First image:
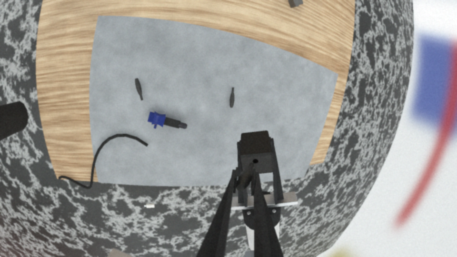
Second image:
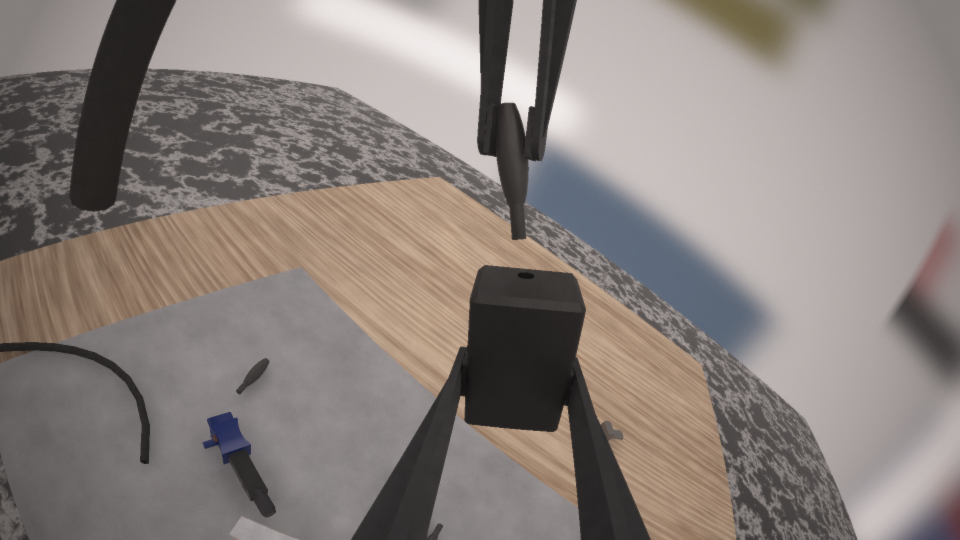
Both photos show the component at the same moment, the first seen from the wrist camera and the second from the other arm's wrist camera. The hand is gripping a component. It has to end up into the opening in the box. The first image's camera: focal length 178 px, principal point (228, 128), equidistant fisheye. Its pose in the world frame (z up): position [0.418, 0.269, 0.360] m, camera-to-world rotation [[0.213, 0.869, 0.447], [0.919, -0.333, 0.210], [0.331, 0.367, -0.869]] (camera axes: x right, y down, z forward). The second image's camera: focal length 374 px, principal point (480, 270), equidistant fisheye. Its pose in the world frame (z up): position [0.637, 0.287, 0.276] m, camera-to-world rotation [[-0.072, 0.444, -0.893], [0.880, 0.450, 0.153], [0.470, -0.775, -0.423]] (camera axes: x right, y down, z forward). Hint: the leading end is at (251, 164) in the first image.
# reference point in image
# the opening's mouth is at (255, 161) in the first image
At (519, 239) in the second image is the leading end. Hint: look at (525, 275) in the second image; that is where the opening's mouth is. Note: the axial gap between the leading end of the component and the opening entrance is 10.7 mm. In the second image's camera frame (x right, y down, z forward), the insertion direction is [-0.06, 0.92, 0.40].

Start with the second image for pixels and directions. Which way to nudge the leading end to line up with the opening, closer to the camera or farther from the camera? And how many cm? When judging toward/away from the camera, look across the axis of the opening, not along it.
0.4 cm closer
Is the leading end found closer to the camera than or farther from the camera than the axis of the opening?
Farther
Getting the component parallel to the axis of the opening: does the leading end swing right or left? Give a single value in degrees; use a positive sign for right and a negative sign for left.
-10
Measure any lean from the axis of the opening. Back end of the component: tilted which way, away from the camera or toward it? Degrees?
Away from the camera, 15°
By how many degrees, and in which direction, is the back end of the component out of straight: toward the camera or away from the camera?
15°, away from the camera
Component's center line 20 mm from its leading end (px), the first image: (247, 173)
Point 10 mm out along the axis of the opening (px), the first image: (255, 167)
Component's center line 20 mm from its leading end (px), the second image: (514, 177)
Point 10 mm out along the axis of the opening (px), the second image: (529, 246)
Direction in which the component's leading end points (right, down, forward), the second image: [0.08, 0.99, 0.13]
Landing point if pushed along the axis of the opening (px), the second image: (516, 269)
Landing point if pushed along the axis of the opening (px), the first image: (251, 158)
